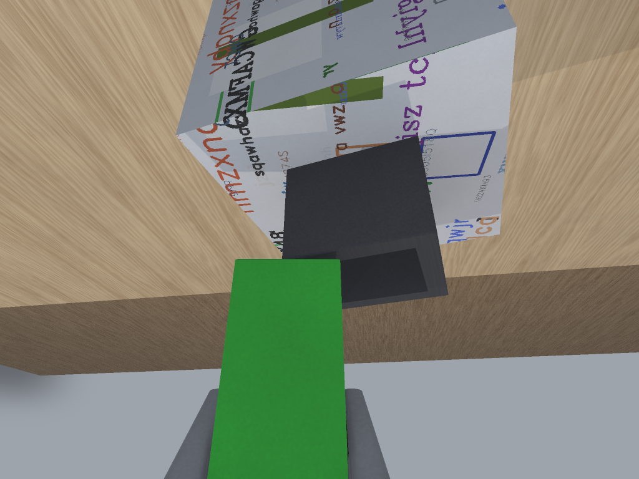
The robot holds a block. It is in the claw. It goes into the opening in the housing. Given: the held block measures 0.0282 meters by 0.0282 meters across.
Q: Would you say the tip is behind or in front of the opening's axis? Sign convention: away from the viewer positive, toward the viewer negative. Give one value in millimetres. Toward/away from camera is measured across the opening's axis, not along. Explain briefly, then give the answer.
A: Tip at x=290, y=280, opening at x=372, y=279
Gap along the axis ≈ 2.8 mm
Pushed straight in, it lands at x=291, y=272
Its miss has a component of 9.2 px toward the viewer
Scale that way ≈ 1.42 px/mm
Offset = 9.2 / 1.42 = 6.5 mm
Answer: -6.5
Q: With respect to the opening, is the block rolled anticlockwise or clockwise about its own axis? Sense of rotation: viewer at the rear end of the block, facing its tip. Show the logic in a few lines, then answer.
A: Across its tip, its midline runs from x=246, y=280 to x=335, y=280
Matched to the opening, that would run from x=251, y=286 to x=333, y=273
So it's rolled about 20° clockwise
Answer: clockwise
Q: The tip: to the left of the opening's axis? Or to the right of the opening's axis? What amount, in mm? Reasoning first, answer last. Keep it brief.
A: Tip at x=290, y=280, opening at x=372, y=279
Gap along the axis ≈ 2.8 mm
Pushed straight in, it lands at x=291, y=272
Its miss has a component of 81.5 px to the left
Scale that way ≈ 3.22 px/mm
Offset = 81.5 / 3.22 = 25.3 mm
Answer: left, 25.3 mm
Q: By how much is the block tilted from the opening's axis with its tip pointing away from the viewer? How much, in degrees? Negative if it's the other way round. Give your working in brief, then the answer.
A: If it were straight, the block would be seen about 65° from end-on
It's seen about 65° from end-on
Its rear end leans 65 - 65 = 0°
Answer: 0
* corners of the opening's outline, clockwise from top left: x=309, y=266, x=415, y=247, x=428, y=291, x=340, y=303
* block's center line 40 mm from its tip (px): x=285, y=427
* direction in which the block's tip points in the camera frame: [0.00, -0.85, 0.52]
